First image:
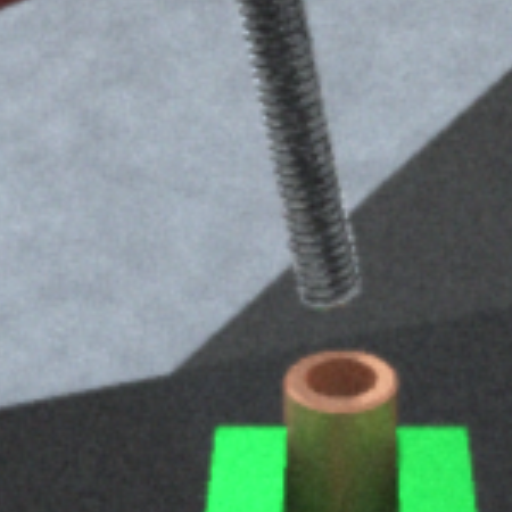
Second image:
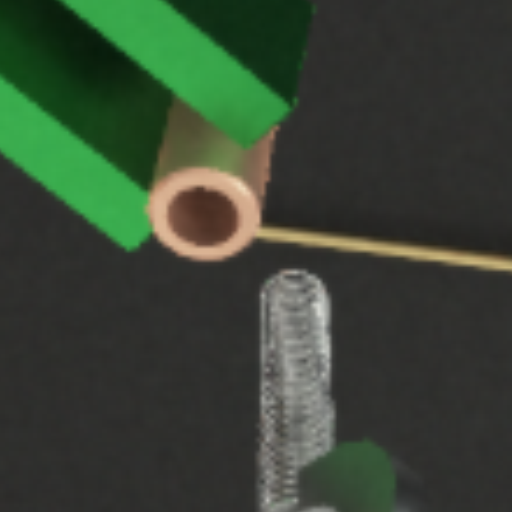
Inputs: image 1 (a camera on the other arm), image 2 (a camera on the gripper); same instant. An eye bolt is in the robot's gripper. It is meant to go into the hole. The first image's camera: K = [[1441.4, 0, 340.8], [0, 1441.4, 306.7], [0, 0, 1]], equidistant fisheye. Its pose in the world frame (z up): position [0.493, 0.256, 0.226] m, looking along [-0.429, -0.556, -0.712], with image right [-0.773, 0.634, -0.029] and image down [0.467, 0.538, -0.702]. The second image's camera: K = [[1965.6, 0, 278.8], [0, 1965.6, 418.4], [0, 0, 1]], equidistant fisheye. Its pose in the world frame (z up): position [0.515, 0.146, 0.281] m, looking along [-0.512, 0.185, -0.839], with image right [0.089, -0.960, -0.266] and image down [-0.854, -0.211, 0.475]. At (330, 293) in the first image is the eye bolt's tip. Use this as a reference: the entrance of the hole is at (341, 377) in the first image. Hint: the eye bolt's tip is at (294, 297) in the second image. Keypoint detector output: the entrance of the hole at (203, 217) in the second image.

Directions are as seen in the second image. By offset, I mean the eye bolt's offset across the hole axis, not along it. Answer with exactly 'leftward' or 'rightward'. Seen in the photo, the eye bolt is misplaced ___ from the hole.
rightward
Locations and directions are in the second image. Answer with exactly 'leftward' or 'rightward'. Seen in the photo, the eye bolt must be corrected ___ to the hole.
leftward
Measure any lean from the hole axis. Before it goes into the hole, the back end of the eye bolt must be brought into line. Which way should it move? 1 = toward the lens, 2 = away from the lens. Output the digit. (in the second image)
2
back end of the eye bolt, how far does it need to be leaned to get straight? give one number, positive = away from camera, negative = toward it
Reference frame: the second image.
+9°
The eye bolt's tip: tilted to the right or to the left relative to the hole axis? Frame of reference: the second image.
Left
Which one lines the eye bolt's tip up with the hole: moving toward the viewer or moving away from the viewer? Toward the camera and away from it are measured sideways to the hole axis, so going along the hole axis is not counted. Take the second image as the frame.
Toward
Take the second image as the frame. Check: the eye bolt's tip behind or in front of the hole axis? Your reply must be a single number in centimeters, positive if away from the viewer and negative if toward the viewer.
0.5
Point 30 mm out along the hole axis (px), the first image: (341, 55)
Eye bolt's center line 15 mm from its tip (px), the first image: (301, 150)
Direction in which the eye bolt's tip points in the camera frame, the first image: [0.17, 0.84, 0.52]
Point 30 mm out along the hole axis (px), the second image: (155, 447)
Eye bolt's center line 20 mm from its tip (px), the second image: (295, 421)
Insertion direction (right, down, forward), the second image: [0.09, -0.66, 0.74]
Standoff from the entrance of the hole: 0.3 cm
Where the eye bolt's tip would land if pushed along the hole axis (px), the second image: (296, 278)
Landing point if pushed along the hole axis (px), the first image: (331, 319)
